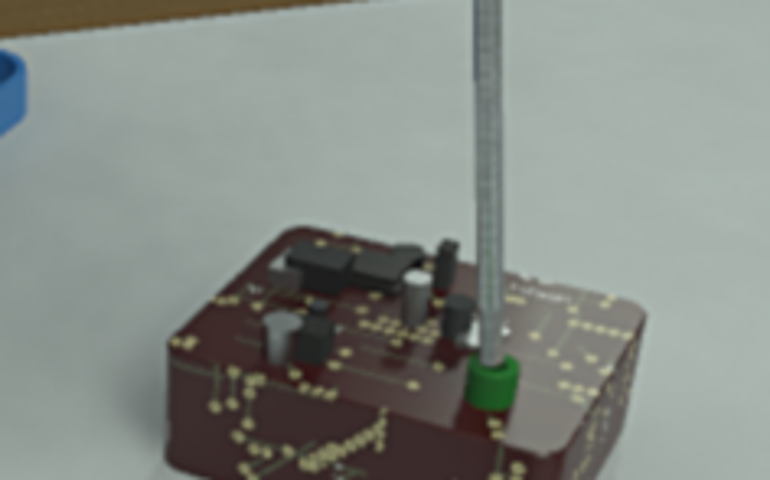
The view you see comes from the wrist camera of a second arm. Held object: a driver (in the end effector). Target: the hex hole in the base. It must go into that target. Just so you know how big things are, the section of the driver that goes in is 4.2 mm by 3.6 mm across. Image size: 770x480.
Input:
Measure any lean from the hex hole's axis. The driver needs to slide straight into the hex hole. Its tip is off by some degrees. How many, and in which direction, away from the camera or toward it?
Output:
2 degrees, toward the camera.
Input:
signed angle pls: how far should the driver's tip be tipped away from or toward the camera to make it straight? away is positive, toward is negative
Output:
+2°
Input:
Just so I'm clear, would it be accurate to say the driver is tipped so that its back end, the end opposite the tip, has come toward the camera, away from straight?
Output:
No
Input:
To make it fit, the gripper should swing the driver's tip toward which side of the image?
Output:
Left
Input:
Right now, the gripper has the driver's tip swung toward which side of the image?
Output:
Right
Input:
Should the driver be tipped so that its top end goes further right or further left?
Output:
right
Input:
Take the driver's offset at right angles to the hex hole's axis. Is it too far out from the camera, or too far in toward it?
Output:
Too far in toward the camera, 2.5 mm.
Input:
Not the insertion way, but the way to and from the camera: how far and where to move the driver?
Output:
2.5 mm farther from the camera
